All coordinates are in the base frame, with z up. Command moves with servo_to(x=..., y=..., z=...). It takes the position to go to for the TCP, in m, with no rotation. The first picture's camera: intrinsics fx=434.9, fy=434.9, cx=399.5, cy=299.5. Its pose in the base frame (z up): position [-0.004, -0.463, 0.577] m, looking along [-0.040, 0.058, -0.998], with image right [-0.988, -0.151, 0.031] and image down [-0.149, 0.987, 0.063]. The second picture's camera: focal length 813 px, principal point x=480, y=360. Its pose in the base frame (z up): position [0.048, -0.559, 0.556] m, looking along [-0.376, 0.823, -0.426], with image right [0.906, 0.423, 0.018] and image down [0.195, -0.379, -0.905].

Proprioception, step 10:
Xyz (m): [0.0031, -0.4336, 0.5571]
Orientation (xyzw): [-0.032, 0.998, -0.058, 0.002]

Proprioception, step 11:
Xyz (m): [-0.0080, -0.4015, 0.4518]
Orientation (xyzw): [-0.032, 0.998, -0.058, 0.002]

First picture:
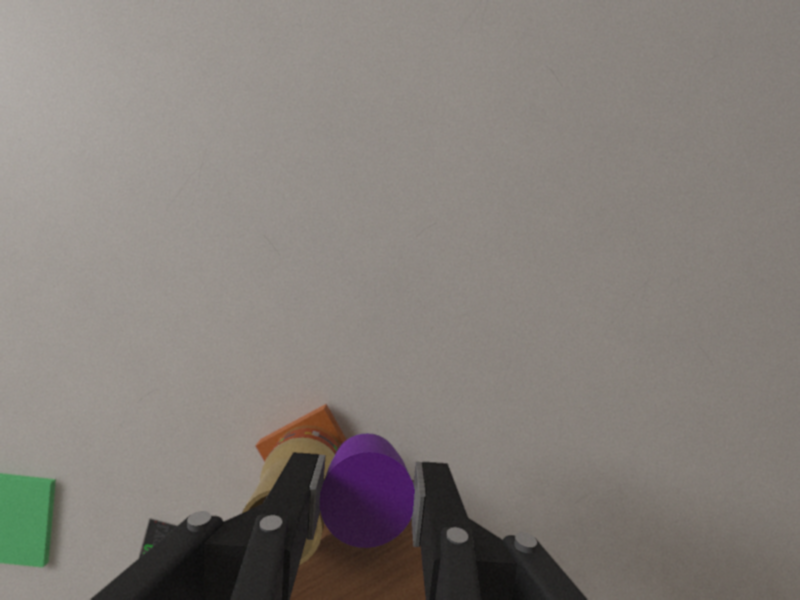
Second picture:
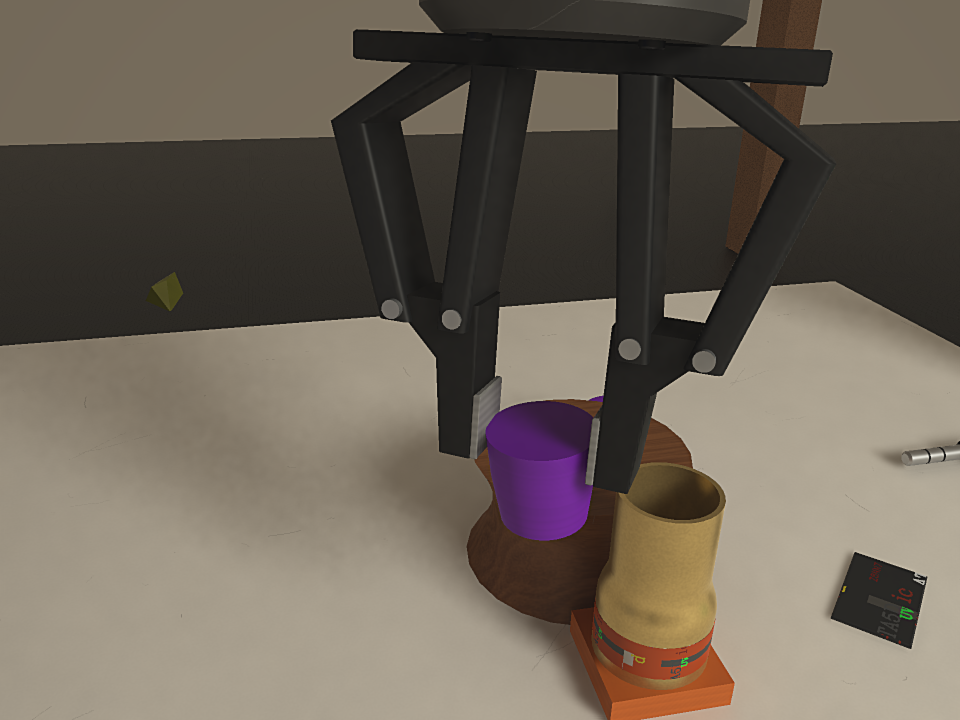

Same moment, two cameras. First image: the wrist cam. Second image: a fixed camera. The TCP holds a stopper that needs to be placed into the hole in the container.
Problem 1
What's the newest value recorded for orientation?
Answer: [-0.032, 0.998, -0.058, 0.002]
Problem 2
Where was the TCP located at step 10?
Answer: [0.0031, -0.4336, 0.5571]
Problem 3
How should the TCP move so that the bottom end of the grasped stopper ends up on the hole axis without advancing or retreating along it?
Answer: servo_to(x=0.0180, y=-0.3739, z=0.4518)
